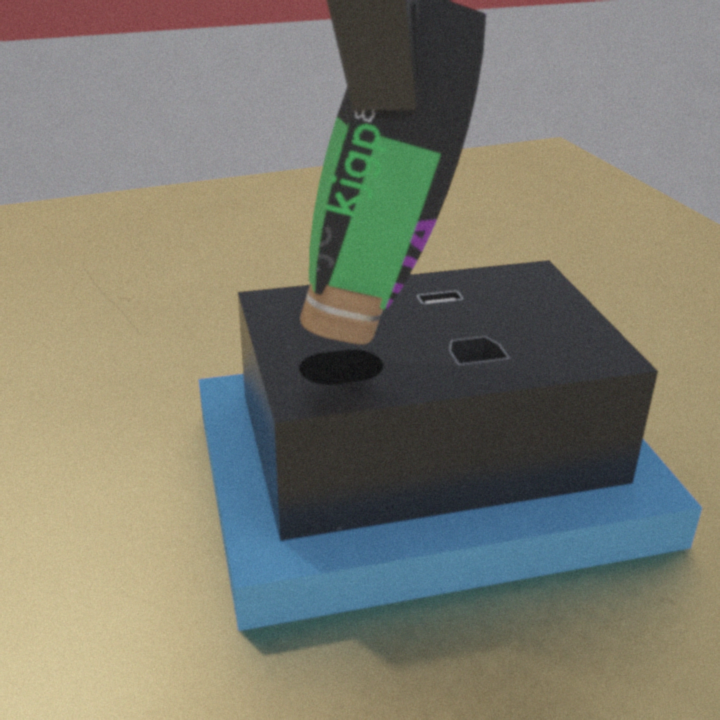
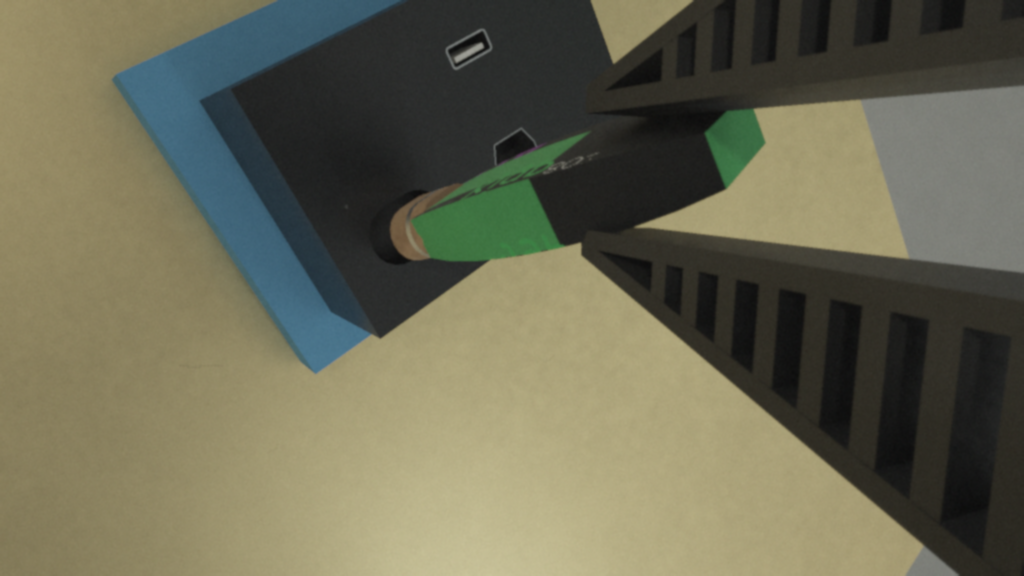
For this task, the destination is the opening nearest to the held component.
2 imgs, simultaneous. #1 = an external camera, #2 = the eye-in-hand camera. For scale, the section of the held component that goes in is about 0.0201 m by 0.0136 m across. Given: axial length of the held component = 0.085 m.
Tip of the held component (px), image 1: [335, 330]
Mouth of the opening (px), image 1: [341, 366]
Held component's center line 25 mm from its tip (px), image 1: [364, 242]
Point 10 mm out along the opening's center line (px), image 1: [341, 334]
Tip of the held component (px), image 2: [420, 227]
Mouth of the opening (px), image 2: [408, 227]
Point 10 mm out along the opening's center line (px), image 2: [425, 230]
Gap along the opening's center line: 10 mm
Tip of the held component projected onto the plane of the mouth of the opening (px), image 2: [402, 224]
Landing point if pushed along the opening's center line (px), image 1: [336, 363]
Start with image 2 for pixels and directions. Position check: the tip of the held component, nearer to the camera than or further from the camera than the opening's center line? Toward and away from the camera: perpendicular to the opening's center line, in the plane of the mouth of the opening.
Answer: Nearer
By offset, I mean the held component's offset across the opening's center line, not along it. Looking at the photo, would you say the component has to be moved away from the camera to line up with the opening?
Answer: Yes
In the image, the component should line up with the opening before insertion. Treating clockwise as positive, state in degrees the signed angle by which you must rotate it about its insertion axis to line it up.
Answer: -3°
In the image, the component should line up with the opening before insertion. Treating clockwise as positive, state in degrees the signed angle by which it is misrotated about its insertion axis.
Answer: +3°
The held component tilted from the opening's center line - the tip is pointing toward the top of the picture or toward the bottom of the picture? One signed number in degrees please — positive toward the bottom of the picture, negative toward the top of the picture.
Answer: 17
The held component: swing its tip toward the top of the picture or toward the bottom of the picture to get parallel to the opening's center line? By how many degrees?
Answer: 17 degrees up
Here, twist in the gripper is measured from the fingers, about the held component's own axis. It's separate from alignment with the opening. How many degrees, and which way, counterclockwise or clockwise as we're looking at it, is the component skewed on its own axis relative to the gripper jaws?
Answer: 25 degrees counterclockwise
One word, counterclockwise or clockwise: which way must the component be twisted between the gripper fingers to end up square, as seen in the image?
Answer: clockwise
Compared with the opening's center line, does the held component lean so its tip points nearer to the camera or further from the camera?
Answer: Nearer
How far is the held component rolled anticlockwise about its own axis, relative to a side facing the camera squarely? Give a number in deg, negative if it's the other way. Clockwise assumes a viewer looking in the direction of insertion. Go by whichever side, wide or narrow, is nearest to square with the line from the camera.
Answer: 15
